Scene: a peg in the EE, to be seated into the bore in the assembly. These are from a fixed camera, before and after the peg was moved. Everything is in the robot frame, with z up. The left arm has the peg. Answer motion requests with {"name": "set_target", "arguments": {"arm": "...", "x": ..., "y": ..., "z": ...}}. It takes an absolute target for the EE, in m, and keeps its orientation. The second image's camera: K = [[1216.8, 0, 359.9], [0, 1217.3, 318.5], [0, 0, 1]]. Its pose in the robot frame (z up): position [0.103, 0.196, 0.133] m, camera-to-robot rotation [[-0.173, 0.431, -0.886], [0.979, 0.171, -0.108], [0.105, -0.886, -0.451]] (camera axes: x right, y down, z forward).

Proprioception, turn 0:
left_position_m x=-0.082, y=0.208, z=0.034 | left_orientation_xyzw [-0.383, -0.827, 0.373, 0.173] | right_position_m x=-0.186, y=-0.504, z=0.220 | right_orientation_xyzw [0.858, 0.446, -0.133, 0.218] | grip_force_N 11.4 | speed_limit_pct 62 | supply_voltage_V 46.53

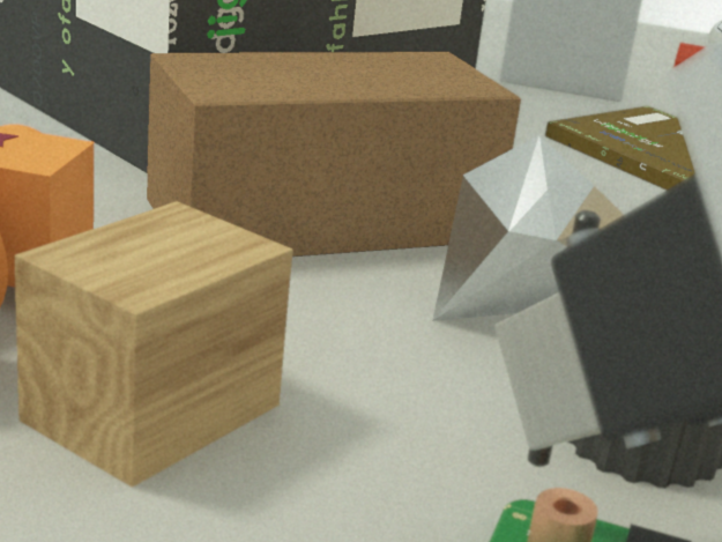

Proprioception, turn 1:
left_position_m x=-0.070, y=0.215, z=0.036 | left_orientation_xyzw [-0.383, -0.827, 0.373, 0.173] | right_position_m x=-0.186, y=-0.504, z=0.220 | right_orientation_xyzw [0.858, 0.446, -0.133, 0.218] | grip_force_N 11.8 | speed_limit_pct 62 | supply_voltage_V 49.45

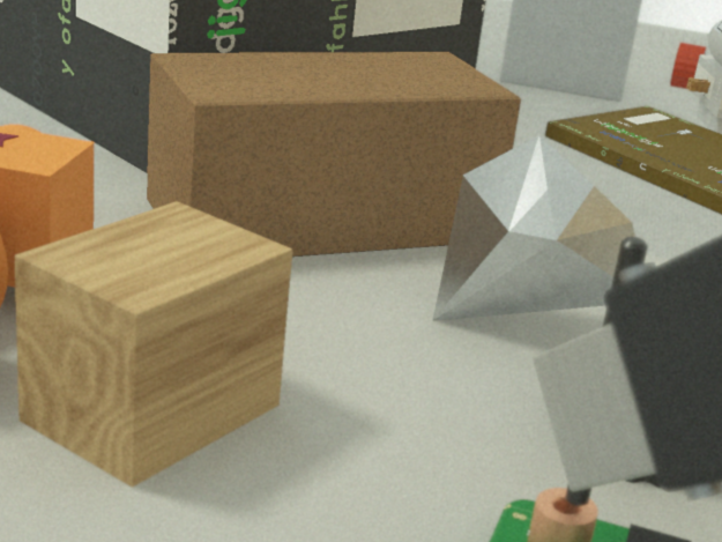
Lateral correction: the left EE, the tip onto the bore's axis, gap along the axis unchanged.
{"name": "set_target", "arguments": {"arm": "left", "x": -0.071, "y": 0.214, "z": 0.036}}
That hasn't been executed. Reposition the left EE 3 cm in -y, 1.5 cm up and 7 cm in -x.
{"name": "set_target", "arguments": {"arm": "left", "x": -0.140, "y": 0.185, "z": 0.051}}
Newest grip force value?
11.8 N
